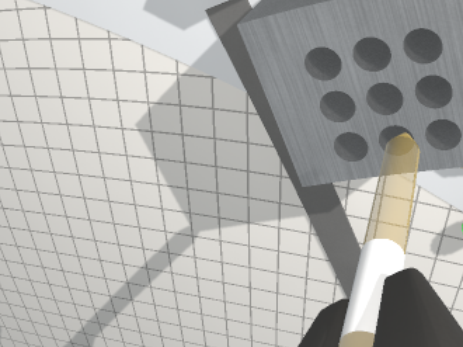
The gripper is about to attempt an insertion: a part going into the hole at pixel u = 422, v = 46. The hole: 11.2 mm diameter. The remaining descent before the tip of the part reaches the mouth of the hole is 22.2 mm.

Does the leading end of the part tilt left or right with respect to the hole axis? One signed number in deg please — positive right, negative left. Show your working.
Leading end at [405, 136]
50 mm back along its center line: [382, 257]
If it were straight, that would be at [382, 257]
The difference has a component of 0.0 px left
At about 4.91 px/mm, that's 0.0 / 4.91 = 0.0 mm
Its tail end leans asin(0.0 / 50) = 0° that way
Final answer: 0

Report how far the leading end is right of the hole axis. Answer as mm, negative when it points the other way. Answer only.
-0.4

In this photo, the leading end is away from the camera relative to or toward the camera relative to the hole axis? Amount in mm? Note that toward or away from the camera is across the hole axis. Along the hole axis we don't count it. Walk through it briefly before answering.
Leading end at [405, 136], hole at [422, 46]
Gap along the axis ≈ 22.2 mm
Pushed straight in, it lands at [411, 100]
Its miss has a component of 55.5 px away from the camera
Scale that way ≈ 3.05 px/mm
Offset = 55.5 / 3.05 = 18.2 mm
Final answer: 18.2 mm away

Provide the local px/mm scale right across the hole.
3.6

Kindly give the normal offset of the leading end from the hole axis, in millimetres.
18.2
